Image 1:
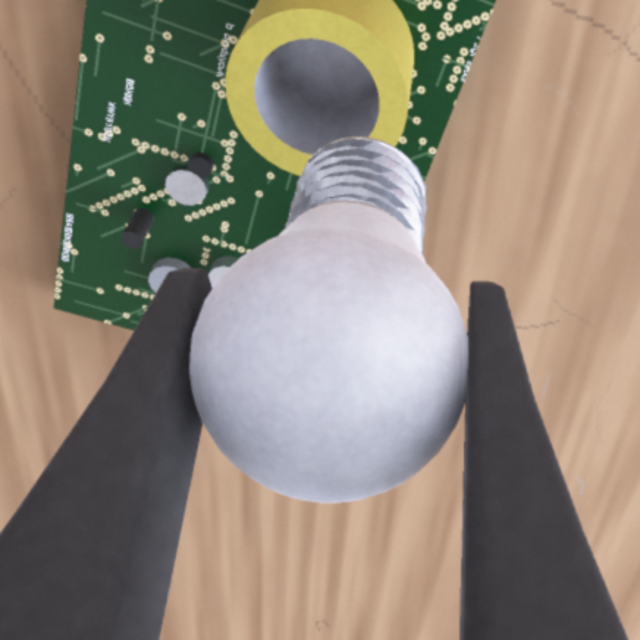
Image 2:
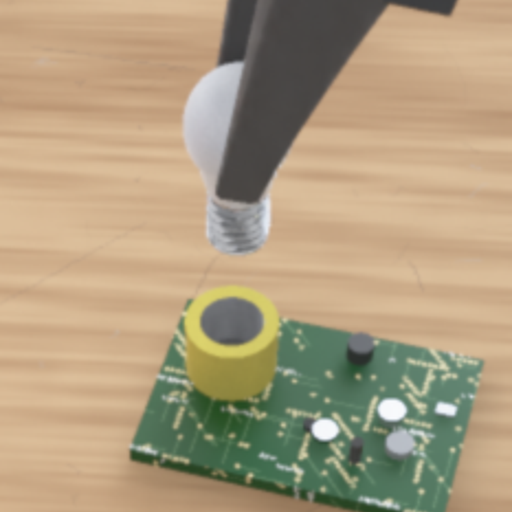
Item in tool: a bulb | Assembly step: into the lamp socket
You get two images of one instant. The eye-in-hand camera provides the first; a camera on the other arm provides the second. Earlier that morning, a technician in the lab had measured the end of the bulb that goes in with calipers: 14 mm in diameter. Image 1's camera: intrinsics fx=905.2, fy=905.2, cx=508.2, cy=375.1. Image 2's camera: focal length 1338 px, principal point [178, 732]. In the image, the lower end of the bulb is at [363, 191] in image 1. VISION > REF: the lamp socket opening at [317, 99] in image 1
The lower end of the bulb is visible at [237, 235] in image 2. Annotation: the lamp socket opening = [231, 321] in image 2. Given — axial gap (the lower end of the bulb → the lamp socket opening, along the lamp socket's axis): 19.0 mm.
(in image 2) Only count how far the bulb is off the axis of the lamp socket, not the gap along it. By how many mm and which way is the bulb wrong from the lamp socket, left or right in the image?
1 mm right
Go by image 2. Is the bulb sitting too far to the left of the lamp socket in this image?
No
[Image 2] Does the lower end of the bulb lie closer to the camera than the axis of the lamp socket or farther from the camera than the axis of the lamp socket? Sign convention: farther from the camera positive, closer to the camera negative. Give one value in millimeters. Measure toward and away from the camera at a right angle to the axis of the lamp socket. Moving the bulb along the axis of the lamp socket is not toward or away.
+7
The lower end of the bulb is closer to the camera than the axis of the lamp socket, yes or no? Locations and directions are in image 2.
No
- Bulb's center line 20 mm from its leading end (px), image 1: [344, 301]
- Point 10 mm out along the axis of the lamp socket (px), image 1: [305, 137]
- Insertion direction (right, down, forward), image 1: [-0.02, -0.66, 0.75]
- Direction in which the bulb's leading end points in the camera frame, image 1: [-0.03, -0.66, 0.75]
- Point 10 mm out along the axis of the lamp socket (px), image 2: [232, 289]
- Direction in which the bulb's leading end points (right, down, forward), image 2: [0.03, 0.45, 0.89]
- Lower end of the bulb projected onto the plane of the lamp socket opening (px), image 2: [236, 297]
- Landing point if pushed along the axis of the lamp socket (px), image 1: [377, 114]
